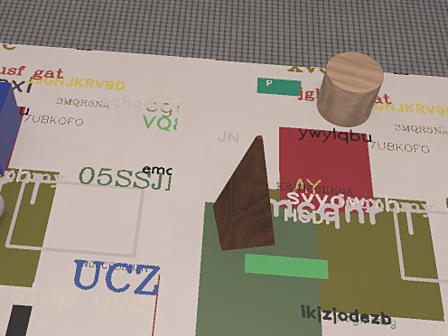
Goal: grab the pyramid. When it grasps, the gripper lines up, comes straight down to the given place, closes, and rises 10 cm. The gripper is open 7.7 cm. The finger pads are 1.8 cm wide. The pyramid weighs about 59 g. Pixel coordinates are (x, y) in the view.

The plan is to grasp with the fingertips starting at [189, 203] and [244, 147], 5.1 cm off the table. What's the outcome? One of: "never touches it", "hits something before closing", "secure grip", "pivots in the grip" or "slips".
never touches it
